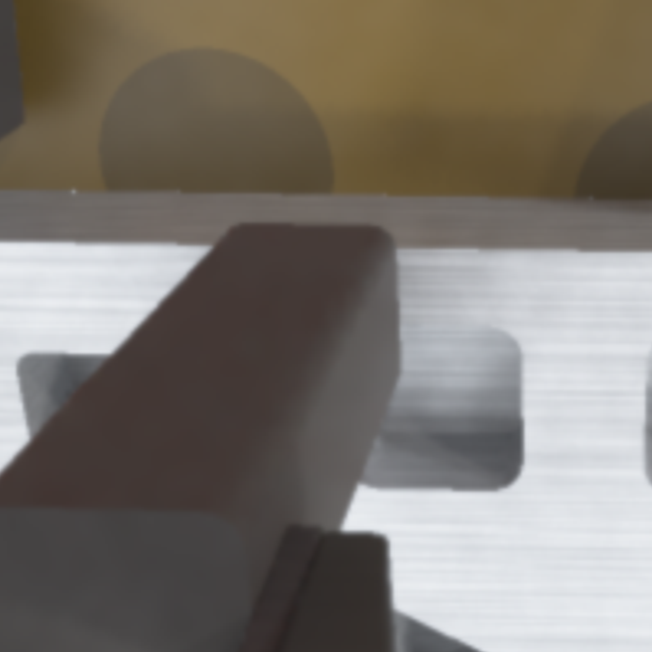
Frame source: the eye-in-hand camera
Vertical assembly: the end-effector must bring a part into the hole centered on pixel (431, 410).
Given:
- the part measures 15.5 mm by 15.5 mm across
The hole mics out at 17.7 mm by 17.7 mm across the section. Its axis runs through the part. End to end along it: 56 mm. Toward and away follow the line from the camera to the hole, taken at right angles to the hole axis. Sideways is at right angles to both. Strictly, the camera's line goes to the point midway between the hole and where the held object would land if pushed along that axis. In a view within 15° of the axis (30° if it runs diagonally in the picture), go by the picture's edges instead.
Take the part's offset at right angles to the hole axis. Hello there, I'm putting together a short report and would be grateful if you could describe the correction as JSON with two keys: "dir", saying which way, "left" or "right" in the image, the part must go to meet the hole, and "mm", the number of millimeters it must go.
{"dir": "right", "mm": 13.5}
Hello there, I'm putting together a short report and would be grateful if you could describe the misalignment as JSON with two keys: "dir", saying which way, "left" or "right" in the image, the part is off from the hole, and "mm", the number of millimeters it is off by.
{"dir": "left", "mm": 13.5}
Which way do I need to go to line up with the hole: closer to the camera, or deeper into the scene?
Deeper into the scene.
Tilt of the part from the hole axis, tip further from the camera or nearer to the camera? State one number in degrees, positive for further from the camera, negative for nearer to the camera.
3
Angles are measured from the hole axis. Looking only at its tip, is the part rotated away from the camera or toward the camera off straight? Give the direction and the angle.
Away from the camera, 3°
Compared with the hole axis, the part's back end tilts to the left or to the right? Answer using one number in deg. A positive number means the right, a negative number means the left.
-1
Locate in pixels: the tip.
(313, 308)
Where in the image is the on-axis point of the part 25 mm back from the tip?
(248, 414)
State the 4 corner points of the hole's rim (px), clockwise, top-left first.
(334, 323), (522, 326), (523, 491), (346, 488)
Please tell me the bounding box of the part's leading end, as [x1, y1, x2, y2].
[219, 222, 402, 390]
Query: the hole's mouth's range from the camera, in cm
13.5 cm
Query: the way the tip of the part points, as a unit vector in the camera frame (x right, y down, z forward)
[0.02, -0.41, 0.91]
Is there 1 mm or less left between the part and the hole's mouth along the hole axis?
no
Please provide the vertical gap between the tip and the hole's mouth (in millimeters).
3.9
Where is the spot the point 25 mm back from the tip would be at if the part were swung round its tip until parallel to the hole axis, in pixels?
(251, 433)
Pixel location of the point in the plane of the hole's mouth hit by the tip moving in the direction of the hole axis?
(321, 292)
